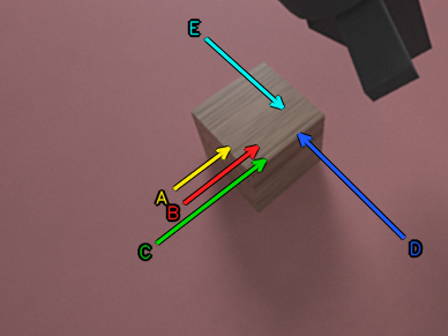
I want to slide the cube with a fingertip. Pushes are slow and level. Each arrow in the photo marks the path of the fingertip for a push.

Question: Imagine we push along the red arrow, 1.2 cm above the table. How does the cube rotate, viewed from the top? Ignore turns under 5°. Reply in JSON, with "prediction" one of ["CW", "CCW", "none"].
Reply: {"prediction": "none"}
